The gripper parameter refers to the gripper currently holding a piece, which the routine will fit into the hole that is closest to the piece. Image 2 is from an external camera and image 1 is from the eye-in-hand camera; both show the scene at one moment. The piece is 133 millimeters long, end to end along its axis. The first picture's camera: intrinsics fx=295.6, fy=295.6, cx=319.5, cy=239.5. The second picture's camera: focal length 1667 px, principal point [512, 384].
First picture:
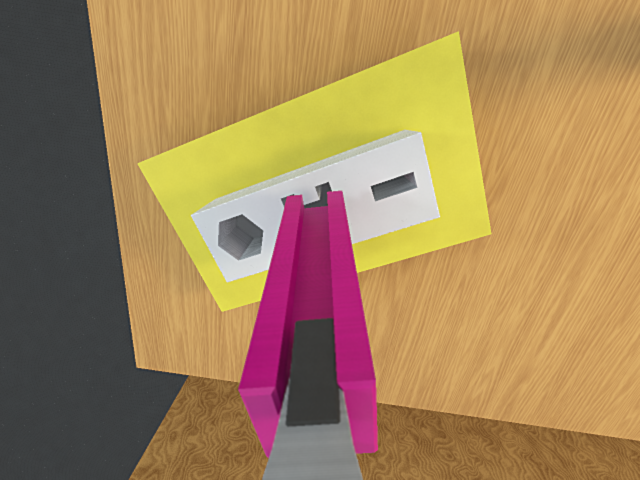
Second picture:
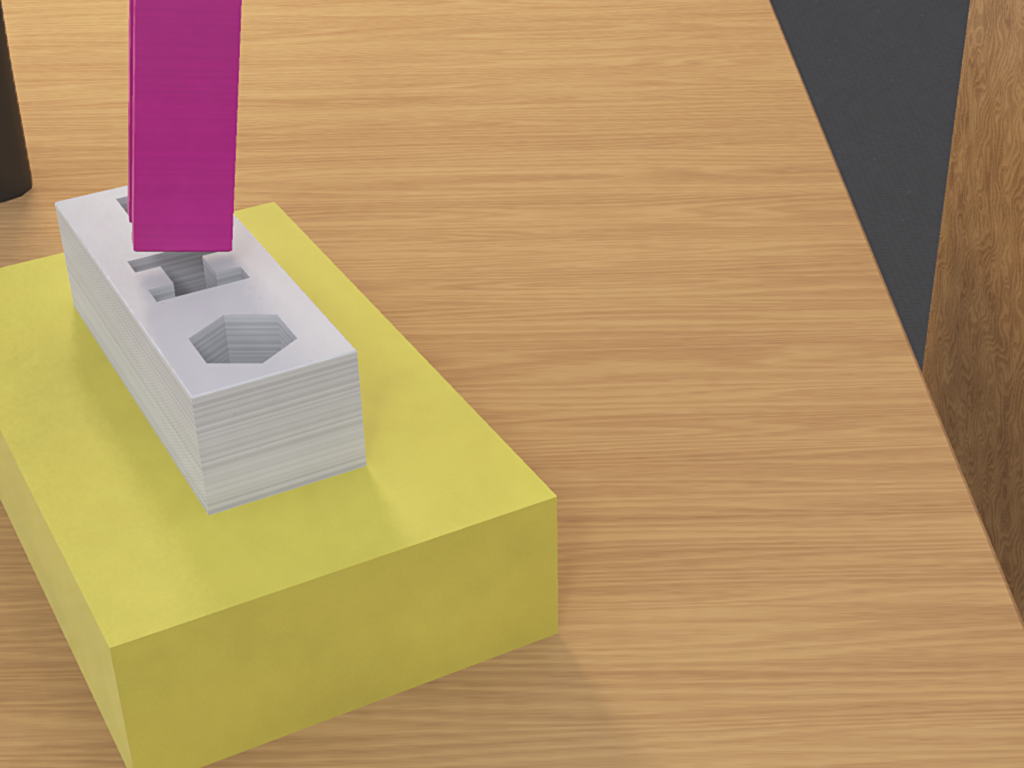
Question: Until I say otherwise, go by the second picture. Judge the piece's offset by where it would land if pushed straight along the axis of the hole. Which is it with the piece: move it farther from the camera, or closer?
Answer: Move it closer to the camera, 4.1 mm.
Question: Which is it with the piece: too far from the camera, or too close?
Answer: Too far from the camera, 4.1 mm.
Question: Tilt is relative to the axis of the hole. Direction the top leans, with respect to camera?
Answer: Away from the camera.
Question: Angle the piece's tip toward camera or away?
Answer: away
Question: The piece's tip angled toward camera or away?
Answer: toward
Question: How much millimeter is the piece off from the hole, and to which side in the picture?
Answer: 1.4 mm to the left
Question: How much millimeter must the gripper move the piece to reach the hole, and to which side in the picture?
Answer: 1.4 mm to the right
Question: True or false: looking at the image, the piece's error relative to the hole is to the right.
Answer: False
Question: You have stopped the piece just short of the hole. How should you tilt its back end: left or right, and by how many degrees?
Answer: Left, 8°
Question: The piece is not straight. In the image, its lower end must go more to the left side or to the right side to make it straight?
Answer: right
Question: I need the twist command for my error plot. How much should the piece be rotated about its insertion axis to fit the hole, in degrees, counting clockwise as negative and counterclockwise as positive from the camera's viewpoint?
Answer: 14°
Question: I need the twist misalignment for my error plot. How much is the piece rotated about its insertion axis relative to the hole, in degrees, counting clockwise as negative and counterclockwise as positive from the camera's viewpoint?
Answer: -14°
